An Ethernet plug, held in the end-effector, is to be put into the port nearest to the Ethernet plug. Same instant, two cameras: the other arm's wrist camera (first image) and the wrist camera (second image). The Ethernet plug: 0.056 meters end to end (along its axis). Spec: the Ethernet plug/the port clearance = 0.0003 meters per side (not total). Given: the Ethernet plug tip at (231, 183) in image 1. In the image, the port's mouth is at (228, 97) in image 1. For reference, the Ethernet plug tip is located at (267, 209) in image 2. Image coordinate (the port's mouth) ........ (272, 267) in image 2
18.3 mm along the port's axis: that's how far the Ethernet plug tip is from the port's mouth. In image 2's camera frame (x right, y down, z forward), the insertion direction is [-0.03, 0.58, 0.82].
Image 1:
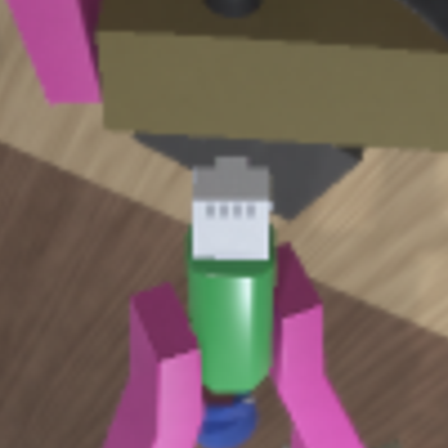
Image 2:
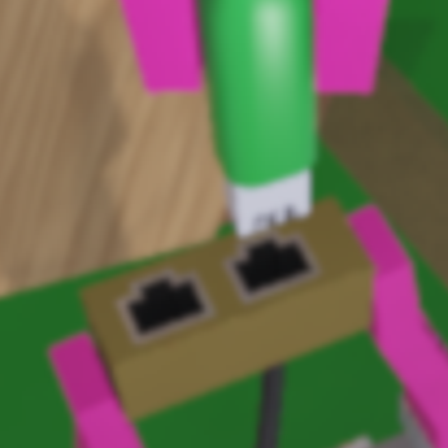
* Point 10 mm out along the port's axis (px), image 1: (226, 142)
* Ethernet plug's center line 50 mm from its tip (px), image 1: (231, 354)
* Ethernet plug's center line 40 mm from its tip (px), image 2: (257, 37)
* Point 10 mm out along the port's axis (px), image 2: (270, 233)
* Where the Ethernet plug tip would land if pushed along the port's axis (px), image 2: (270, 274)
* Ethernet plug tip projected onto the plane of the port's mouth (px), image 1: (234, 104)
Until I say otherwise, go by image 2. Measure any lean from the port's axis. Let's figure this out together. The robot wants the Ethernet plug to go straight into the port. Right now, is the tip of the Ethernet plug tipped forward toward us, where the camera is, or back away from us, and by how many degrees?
Back away from us, 2 degrees.
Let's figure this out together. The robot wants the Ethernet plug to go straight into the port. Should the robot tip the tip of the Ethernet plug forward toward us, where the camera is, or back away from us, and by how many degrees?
Forward toward us, 2 degrees.
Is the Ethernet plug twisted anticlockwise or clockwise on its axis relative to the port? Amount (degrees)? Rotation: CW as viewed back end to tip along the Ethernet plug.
Clockwise, 3°
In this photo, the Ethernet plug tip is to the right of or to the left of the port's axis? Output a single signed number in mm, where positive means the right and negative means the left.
-0.4
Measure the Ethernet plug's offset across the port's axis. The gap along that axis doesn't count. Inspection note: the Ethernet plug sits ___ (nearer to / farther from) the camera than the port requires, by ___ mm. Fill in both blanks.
Nearer to, 1.4 mm
